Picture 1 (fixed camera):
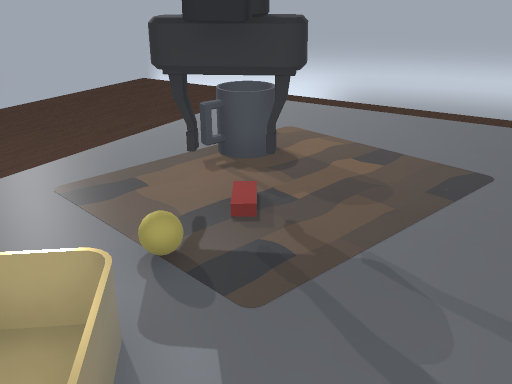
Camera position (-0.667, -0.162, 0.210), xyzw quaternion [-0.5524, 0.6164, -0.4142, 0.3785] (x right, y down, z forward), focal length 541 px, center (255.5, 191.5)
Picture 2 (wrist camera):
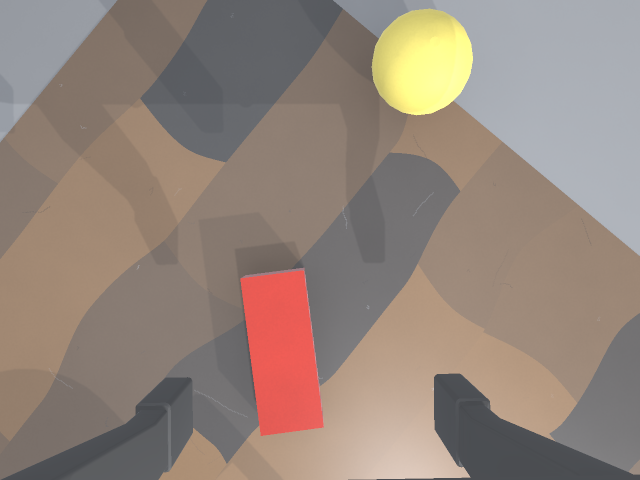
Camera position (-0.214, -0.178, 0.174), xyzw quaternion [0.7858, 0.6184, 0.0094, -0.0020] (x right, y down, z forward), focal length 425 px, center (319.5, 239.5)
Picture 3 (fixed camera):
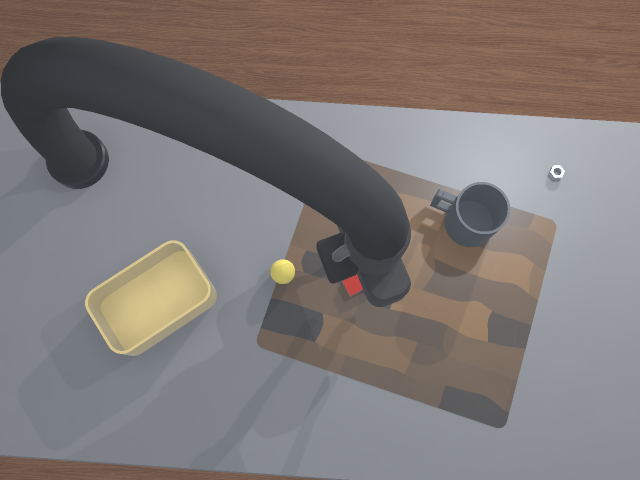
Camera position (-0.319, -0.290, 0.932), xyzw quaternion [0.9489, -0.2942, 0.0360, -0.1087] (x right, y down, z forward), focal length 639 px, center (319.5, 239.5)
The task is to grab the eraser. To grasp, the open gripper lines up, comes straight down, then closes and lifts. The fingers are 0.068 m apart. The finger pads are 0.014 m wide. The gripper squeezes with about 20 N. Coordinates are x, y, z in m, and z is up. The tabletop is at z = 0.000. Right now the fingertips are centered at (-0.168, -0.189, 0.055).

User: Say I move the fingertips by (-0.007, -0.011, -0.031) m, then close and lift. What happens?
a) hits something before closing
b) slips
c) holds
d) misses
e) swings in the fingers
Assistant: d

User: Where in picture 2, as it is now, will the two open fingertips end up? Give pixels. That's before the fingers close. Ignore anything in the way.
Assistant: (182, 358) and (373, 355)

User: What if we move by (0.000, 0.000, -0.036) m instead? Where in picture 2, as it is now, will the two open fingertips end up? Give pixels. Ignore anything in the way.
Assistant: (220, 366) and (405, 364)

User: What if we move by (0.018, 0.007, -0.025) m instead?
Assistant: (248, 423) and (446, 420)
